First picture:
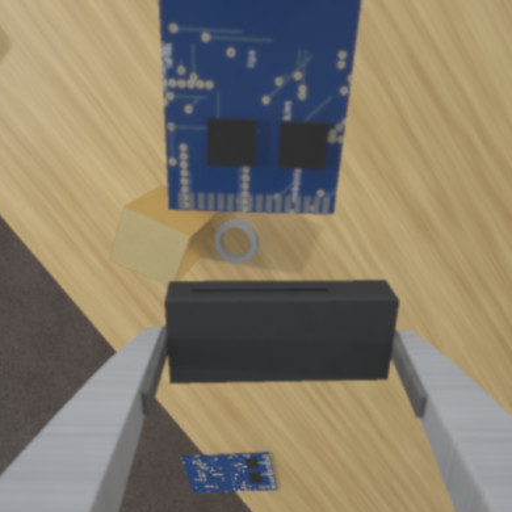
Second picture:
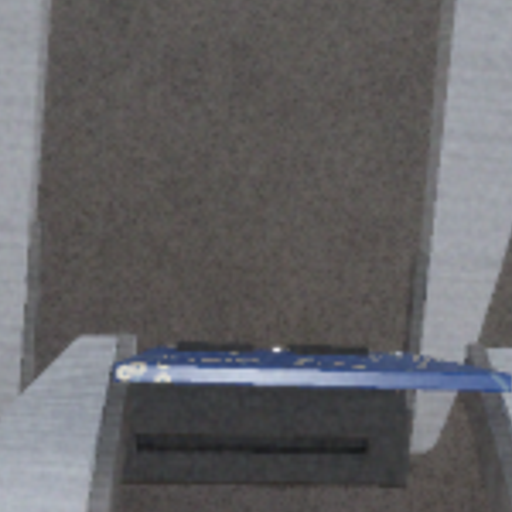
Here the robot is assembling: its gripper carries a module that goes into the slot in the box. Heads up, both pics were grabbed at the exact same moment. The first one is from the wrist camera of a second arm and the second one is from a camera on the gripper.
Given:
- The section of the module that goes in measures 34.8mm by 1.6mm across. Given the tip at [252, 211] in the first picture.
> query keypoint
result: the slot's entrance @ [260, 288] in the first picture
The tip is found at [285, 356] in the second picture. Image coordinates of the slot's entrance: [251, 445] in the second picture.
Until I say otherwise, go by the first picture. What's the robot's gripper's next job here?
Swing the module's rear end 6° to the far side, pivoting on its tip. Shift the module 2.4 mm right and 17.8 mm to the far side. Then push it straight in.
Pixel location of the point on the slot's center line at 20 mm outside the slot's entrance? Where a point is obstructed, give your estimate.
[262, 213]
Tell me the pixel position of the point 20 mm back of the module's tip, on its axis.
[256, 112]
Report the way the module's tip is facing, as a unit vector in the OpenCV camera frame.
[-0.05, 0.83, 0.56]
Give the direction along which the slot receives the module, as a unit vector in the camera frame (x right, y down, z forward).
[-0.02, 0.89, 0.46]
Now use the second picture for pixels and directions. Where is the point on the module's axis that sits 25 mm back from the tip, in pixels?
[293, 362]
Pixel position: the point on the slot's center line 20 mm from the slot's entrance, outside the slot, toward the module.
[256, 474]
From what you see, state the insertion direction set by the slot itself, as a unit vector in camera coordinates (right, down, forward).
[-0.03, -0.10, 0.99]
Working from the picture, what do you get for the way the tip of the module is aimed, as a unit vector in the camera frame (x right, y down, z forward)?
[-0.01, 0.02, 1.00]
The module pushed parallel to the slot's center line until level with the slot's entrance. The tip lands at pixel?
[276, 332]
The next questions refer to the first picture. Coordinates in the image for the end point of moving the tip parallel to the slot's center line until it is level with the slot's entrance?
[250, 319]
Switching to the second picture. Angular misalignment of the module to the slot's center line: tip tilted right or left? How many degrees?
1° right
